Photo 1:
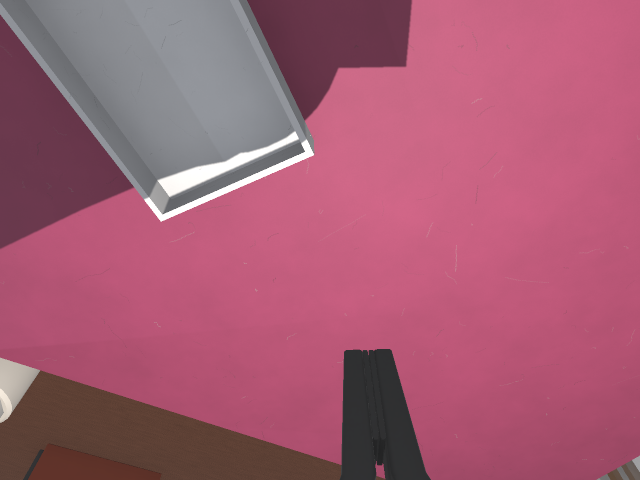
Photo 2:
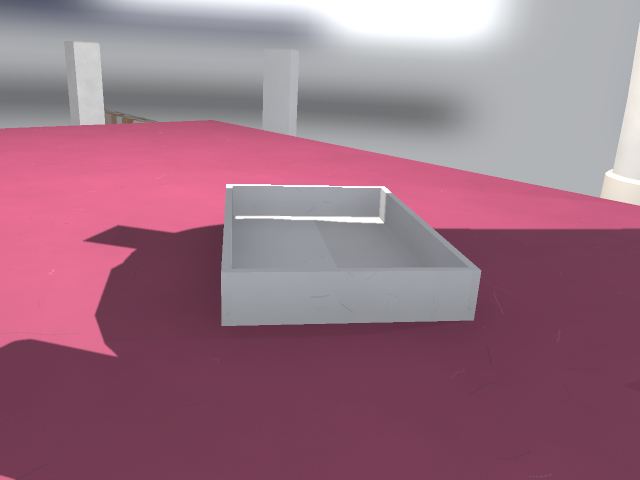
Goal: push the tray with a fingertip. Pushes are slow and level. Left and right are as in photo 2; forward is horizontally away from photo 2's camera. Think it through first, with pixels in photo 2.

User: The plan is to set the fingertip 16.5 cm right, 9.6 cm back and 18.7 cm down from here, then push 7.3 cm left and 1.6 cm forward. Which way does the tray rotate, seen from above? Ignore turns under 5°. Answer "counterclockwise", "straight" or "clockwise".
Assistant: Center of mass: (324, 246)
Path: (488, 272) to (339, 254)
Looking along the push, its line passes 2.2 cm left of the center of mass.
Pushing on the left turns it clockwise.
Answer: clockwise
